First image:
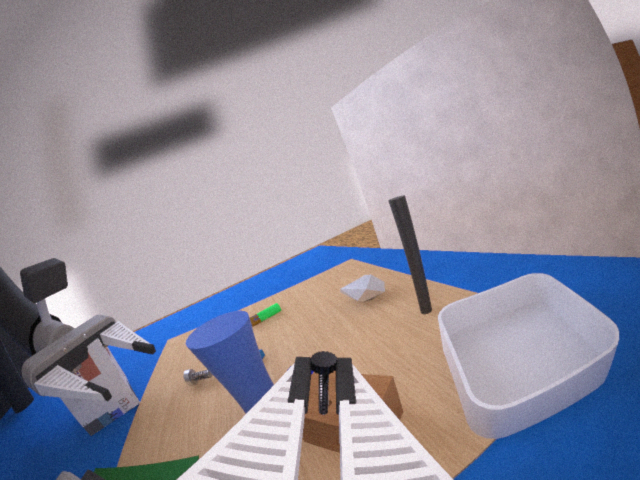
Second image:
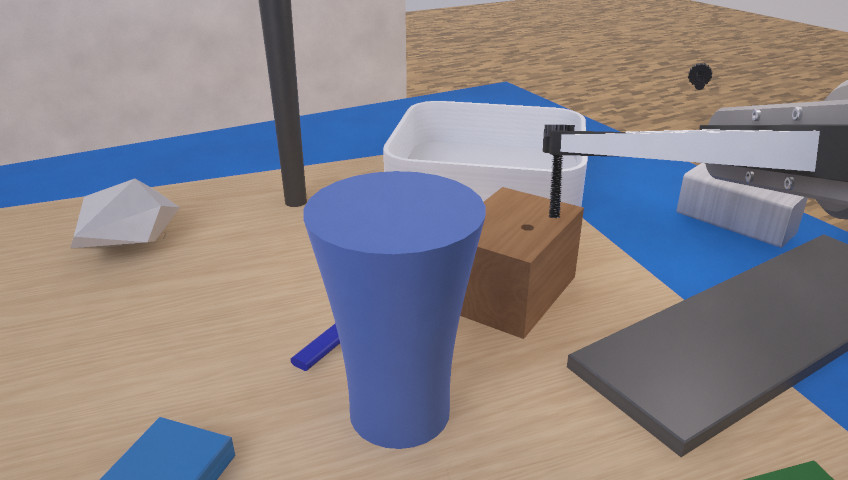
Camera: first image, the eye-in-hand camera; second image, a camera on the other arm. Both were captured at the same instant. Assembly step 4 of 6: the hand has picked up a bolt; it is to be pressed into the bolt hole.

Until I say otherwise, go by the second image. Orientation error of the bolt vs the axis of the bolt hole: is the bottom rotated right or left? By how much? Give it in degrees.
Right, 2 degrees
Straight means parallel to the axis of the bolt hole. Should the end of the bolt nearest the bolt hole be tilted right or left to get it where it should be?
left
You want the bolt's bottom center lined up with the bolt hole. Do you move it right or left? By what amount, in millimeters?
Left, 10.5 mm
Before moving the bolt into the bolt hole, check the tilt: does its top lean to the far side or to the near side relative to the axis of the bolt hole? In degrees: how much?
Far side, 20 degrees
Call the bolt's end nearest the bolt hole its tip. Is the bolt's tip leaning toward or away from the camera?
It's leaning toward the camera.
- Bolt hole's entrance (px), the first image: [327, 403]
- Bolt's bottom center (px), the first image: [323, 411]
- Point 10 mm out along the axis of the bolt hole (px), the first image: [321, 392]
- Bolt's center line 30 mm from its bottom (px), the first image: [323, 371]
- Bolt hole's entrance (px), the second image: [527, 227]
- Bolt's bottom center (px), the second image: [554, 217]
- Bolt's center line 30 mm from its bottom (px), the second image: [558, 143]
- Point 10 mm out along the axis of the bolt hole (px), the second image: [529, 205]
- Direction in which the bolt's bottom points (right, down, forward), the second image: [-0.02, 0.99, 0.17]
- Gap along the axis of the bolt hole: 5.0 mm
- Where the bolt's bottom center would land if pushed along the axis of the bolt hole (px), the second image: [553, 228]
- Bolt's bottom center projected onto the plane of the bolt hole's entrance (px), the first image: [326, 417]
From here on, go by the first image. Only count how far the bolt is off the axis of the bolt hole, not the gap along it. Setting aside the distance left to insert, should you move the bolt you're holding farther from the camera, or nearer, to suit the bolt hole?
Farther
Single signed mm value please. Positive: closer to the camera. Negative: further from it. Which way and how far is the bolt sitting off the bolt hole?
9.8
